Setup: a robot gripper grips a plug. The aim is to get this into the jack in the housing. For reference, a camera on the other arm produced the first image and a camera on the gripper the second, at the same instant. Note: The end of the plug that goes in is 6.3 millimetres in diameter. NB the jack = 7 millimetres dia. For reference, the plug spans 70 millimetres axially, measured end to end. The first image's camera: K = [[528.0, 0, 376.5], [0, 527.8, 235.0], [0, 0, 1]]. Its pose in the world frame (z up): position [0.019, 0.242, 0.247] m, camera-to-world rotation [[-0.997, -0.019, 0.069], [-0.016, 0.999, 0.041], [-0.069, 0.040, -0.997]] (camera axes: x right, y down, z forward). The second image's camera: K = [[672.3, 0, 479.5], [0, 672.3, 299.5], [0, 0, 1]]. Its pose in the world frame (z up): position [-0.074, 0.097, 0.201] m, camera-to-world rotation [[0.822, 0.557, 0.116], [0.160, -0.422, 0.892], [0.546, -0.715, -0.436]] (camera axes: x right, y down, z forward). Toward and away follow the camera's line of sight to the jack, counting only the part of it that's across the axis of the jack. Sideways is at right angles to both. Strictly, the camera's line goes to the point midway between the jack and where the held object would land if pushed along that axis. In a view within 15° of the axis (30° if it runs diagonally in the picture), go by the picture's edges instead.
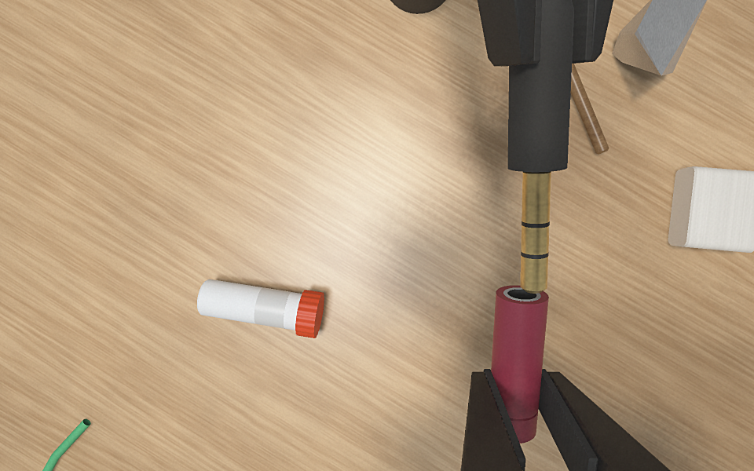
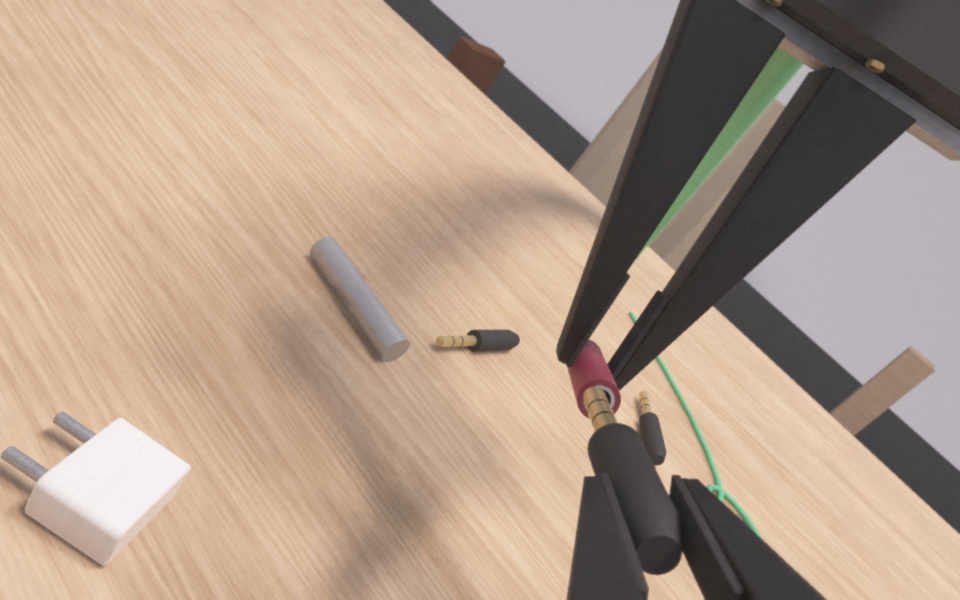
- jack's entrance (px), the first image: [522, 294]
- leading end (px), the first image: [533, 290]
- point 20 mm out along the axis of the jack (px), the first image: [528, 215]
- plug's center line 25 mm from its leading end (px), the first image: [536, 189]
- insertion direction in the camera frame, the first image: [0.00, 0.96, 0.27]
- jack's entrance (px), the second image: [598, 400]
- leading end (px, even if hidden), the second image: [593, 395]
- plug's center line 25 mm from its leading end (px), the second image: [610, 437]
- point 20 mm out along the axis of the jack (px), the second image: [609, 430]
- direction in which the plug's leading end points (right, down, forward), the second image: [-0.01, -0.28, 0.96]
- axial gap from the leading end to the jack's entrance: 1 mm
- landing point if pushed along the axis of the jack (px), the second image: [592, 393]
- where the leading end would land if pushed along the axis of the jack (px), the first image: [533, 295]
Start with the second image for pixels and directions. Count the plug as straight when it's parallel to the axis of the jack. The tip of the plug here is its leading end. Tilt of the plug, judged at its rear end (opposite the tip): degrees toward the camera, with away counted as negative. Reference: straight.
-3°
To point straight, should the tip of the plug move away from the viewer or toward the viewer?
away
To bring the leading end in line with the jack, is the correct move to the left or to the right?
right
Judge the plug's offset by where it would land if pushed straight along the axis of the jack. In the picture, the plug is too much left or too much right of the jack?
Too much left
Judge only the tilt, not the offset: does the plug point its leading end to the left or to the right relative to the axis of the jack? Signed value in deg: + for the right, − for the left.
-1
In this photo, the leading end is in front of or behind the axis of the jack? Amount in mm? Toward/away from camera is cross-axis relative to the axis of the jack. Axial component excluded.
2 mm in front
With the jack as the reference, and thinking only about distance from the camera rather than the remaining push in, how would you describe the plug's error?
Closer to the camera than the target
